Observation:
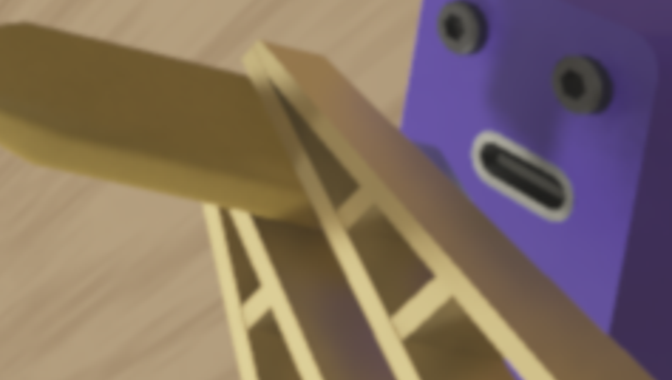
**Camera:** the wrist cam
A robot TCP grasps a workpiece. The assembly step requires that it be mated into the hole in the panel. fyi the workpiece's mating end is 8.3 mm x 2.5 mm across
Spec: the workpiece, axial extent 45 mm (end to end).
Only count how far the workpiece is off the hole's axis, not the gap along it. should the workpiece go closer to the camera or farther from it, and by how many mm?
closer to the camera, 2.0 mm

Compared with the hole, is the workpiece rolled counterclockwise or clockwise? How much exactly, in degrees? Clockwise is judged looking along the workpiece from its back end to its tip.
27 degrees clockwise

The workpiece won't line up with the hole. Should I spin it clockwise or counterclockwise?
Spin it 27° counterclockwise.

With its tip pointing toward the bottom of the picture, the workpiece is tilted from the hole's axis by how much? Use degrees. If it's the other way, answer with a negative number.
10

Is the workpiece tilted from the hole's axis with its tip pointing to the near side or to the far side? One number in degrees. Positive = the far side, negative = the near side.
5

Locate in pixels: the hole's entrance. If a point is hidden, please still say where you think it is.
[521, 175]

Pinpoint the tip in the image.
[451, 189]

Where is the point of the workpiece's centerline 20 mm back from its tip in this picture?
[239, 140]

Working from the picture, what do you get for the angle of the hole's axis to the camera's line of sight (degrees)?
48

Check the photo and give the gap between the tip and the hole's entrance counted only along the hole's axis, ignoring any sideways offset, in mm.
4.9

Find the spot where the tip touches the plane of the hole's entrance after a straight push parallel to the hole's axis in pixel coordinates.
[504, 191]
